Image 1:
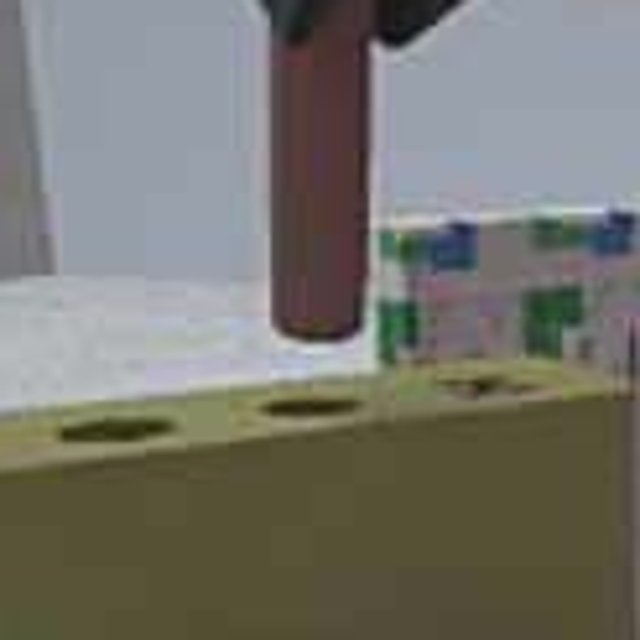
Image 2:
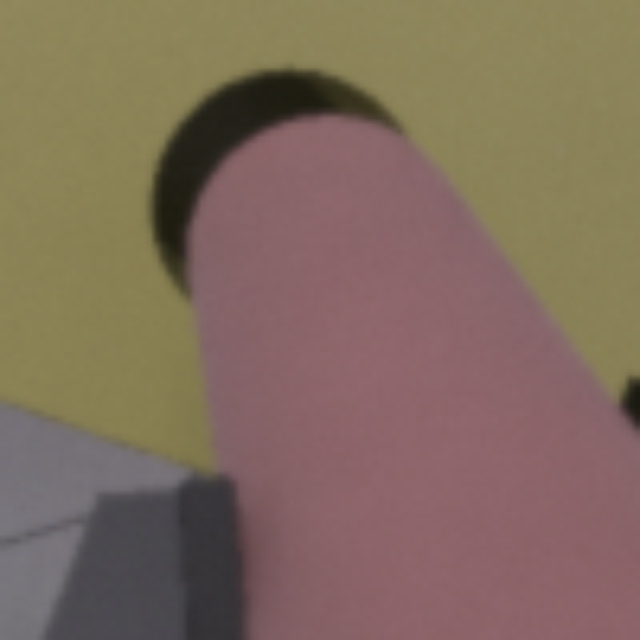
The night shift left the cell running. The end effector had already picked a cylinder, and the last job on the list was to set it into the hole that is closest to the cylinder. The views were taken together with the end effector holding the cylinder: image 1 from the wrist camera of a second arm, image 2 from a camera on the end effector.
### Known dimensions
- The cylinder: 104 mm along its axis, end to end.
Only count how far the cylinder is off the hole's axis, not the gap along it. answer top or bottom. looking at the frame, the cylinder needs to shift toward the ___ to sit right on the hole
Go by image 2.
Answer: top
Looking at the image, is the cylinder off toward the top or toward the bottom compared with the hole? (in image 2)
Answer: It's off toward the bottom of the image.
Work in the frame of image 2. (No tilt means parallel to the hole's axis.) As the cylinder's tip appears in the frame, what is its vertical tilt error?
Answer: Tip tilted up
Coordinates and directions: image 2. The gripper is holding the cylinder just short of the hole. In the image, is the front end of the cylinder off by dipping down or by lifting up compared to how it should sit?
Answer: up
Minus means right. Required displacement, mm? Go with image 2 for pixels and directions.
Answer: 1.2 mm
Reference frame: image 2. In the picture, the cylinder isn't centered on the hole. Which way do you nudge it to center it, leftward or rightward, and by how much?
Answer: Leftward, 1.2 mm
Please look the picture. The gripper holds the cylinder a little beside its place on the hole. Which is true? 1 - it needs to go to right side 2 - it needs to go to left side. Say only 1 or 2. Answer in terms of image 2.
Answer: 2
